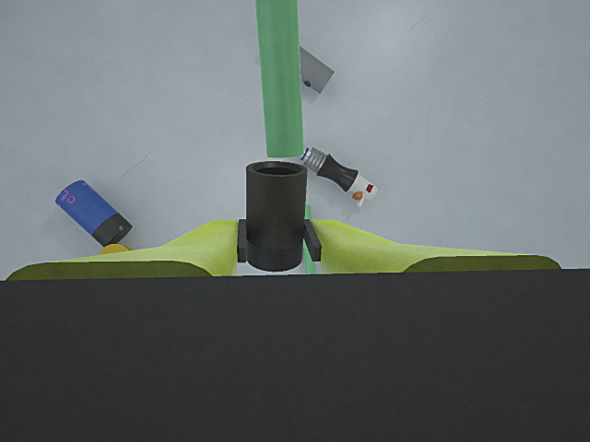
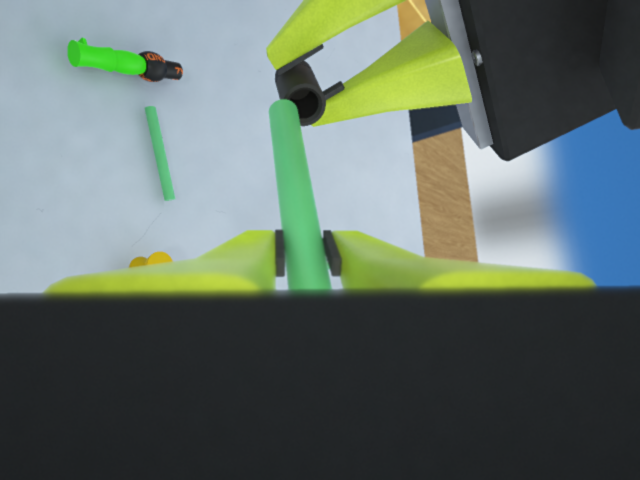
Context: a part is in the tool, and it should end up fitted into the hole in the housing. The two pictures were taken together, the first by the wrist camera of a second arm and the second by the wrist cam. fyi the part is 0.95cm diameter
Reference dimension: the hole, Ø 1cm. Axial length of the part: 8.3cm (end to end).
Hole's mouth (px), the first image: (276, 168)
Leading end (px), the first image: (285, 155)
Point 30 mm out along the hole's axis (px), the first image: (280, 25)
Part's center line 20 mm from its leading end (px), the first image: (280, 69)
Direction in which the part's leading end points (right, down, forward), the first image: [0.05, 0.95, 0.31]
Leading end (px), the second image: (283, 112)
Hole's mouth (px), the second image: (304, 105)
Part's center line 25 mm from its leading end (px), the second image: (290, 161)
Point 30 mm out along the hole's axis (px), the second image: (321, 152)
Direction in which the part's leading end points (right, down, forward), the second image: [-0.15, -0.76, 0.63]
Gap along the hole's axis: 2 mm
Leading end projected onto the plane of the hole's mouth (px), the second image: (282, 110)
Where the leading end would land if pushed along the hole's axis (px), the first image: (285, 161)
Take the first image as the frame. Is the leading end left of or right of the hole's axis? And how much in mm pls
2 mm right
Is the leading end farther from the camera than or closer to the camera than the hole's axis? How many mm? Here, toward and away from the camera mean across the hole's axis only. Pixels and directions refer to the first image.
7 mm farther
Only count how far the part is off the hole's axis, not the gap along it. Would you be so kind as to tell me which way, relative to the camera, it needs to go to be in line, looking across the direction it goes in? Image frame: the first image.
Toward the camera
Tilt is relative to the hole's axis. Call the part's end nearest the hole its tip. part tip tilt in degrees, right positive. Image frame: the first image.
5
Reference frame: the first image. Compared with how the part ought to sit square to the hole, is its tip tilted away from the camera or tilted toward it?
Toward it
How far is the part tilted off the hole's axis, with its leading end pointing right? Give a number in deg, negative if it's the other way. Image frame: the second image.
4
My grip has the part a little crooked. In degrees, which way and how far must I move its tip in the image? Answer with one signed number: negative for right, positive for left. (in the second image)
4°
